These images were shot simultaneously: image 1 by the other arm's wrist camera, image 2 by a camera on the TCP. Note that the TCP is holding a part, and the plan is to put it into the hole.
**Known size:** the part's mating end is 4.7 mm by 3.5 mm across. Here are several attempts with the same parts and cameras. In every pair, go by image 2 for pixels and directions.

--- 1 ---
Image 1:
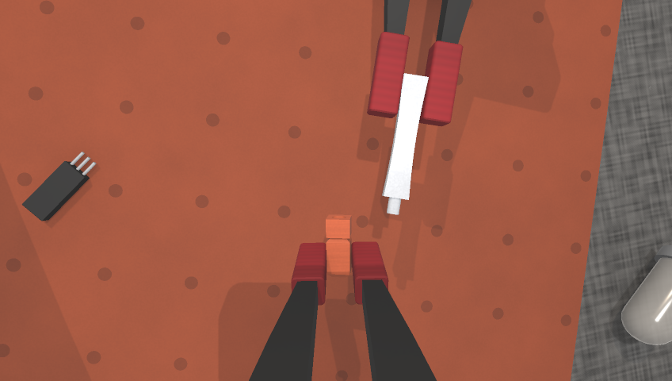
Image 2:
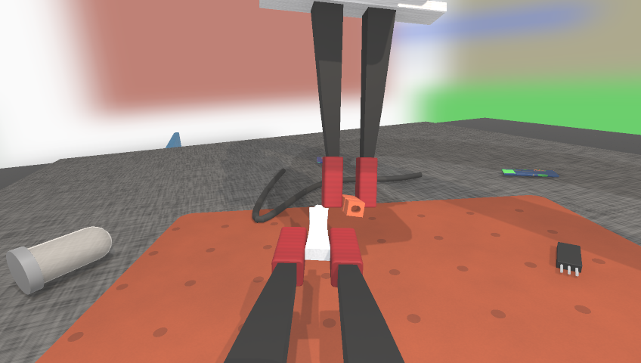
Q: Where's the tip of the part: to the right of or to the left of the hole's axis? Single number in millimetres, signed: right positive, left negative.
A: -20.9

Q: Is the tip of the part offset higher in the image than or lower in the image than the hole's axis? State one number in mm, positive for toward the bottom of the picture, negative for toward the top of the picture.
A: -1.9

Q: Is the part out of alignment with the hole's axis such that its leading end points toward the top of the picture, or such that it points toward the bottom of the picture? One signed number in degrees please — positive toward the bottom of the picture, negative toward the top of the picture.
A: -7

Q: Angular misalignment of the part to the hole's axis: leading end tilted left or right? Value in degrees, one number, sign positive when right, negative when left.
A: 10

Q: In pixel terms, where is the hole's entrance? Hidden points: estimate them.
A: (355, 209)

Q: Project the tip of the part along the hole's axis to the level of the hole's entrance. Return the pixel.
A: (318, 207)

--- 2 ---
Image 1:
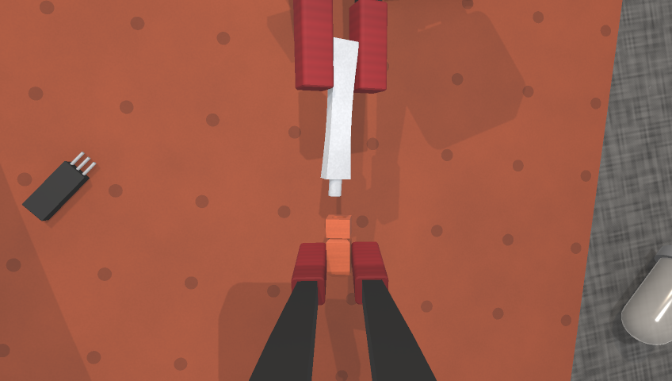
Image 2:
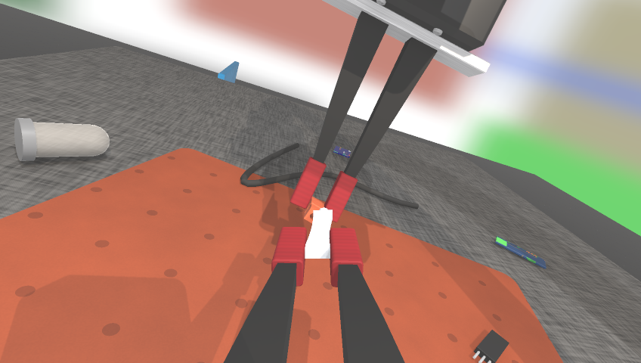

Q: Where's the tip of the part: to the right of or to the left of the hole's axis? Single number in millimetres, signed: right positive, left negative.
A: 5.1

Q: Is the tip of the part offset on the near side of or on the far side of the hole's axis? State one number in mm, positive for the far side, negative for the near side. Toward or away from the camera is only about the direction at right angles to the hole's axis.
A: -7.3

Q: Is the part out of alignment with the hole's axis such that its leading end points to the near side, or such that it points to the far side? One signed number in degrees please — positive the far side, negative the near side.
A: 2

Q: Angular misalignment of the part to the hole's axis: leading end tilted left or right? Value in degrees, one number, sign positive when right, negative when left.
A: 3

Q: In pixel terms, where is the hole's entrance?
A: (314, 217)

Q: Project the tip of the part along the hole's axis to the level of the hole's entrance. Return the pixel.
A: (323, 204)

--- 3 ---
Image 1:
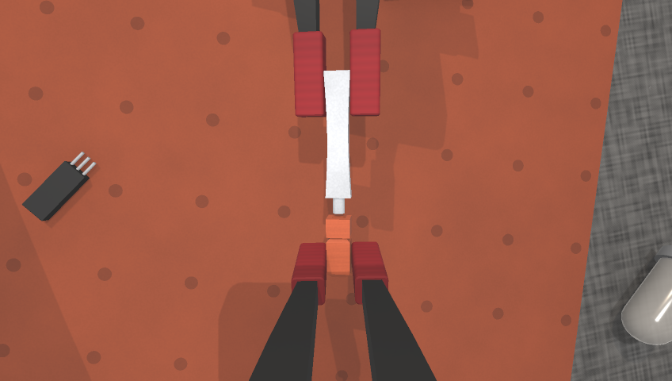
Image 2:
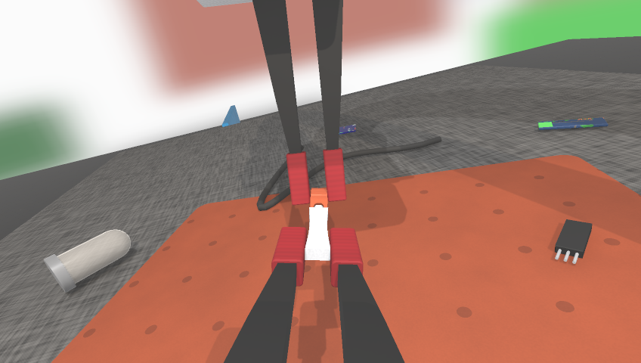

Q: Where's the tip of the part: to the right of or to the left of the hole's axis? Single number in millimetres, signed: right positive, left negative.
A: 0.0

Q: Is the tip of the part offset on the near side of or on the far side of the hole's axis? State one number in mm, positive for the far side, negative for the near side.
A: 0.0

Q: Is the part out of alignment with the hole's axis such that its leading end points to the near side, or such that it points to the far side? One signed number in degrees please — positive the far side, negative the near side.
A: 0

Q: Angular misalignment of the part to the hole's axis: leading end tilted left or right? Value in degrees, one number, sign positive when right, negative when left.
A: 0

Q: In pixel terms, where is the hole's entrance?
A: (318, 206)

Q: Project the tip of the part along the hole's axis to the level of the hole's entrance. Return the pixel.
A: (318, 206)

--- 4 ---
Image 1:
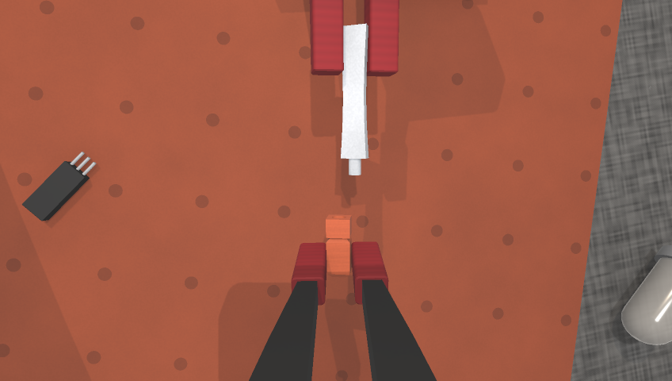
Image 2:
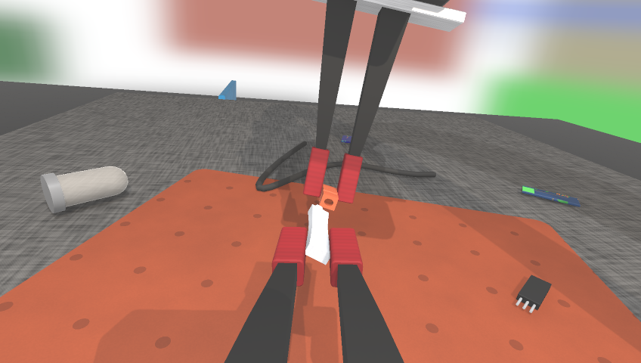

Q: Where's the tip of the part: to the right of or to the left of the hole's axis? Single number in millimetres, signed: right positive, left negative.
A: -5.8

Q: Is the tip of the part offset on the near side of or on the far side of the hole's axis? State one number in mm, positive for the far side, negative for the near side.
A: -2.4

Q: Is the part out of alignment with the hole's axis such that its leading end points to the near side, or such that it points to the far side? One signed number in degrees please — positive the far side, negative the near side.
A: 0

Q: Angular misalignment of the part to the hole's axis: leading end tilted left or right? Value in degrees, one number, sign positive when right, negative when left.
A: 0

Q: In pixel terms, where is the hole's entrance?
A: (328, 202)

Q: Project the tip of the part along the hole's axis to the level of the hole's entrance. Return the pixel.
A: (318, 198)

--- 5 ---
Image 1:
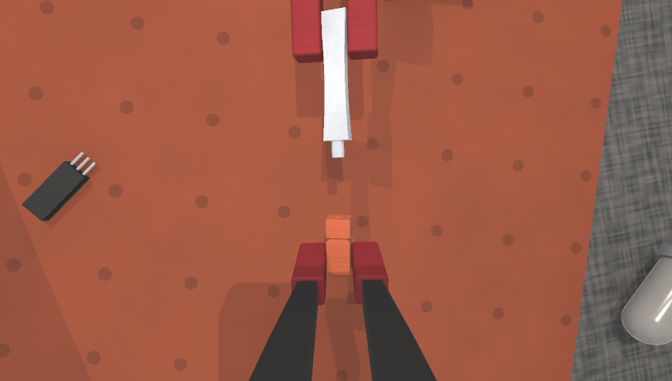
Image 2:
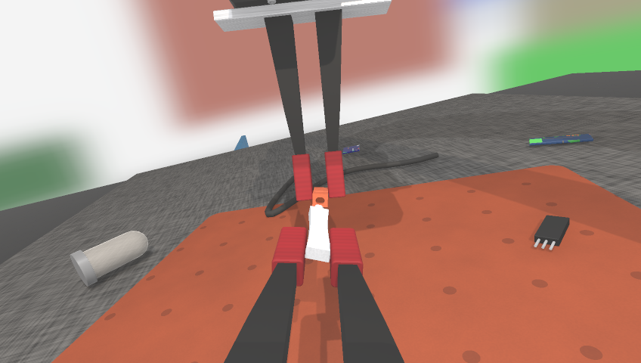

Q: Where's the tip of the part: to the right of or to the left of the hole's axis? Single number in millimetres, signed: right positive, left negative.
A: -0.1

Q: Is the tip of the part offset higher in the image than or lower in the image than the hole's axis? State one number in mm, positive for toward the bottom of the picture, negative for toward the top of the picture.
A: -1.5

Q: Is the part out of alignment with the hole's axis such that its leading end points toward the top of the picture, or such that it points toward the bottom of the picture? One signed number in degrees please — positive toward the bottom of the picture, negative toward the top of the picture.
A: -5

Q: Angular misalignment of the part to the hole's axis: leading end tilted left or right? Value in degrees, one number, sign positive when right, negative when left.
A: -1

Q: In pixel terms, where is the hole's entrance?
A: (320, 200)

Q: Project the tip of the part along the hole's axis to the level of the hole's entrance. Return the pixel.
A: (320, 198)
